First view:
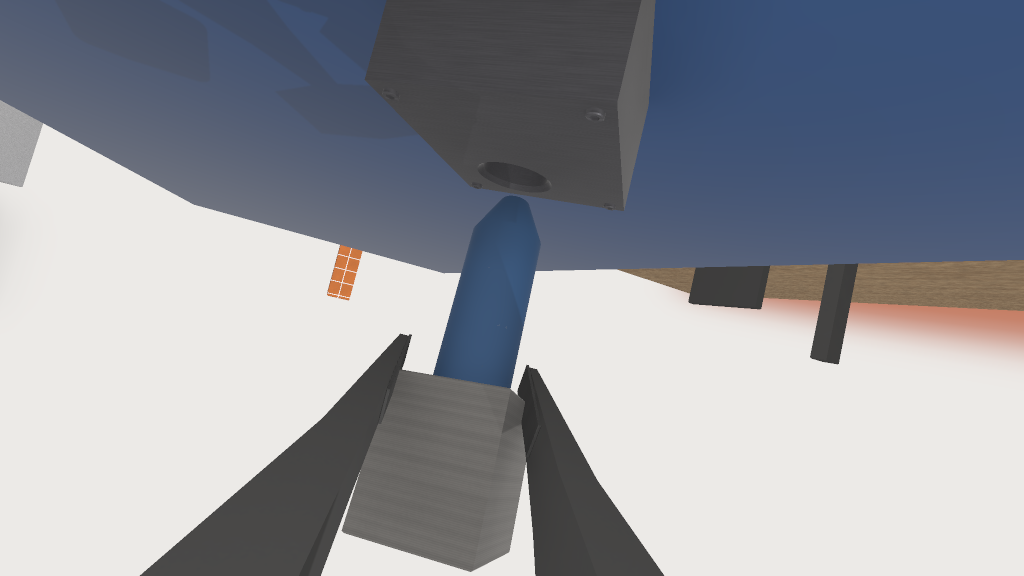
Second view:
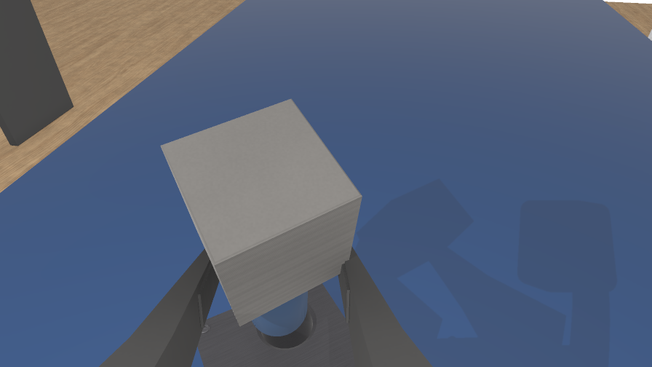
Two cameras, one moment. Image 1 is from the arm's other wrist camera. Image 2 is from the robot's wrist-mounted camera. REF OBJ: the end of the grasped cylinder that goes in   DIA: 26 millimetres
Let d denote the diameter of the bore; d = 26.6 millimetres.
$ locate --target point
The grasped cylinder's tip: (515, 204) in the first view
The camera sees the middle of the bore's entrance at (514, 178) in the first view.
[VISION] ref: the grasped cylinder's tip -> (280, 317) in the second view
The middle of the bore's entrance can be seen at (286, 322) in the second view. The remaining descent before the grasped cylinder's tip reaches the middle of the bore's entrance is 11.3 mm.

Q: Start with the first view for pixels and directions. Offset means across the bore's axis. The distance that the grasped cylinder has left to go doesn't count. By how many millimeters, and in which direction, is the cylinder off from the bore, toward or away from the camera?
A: 5 mm toward the camera
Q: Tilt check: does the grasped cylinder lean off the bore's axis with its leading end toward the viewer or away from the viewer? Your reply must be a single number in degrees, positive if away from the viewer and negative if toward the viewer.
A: 17.3
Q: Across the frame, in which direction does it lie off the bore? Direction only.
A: right
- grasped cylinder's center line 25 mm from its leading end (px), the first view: (501, 261)
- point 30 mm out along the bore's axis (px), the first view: (496, 250)
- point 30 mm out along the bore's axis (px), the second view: (282, 283)
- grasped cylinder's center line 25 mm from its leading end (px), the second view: (277, 299)
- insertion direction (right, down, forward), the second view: [0.00, 0.79, 0.61]
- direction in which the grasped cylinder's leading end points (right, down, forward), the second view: [-0.04, 0.57, 0.82]
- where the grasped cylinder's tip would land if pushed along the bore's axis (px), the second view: (281, 331)
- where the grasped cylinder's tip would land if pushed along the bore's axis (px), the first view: (522, 176)
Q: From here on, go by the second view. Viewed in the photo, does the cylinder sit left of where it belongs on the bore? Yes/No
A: Yes
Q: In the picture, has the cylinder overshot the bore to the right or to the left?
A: It has overshot to the left.
